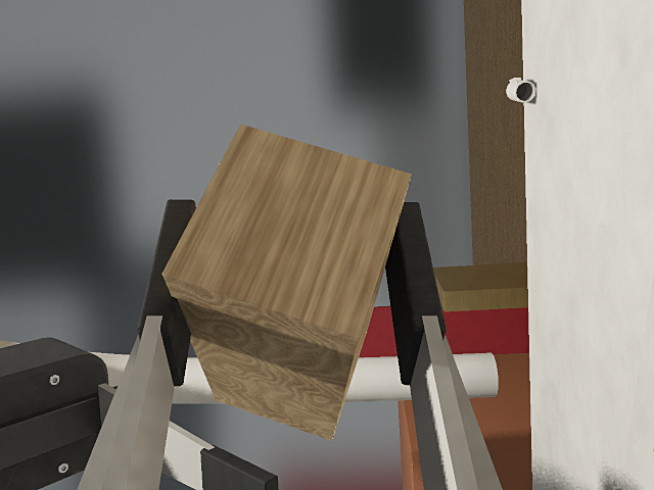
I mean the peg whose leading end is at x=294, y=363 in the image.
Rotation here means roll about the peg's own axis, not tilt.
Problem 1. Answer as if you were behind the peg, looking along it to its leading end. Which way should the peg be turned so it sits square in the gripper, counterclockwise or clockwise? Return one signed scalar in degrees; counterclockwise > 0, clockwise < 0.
19
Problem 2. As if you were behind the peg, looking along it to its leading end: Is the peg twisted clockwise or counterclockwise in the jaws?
clockwise
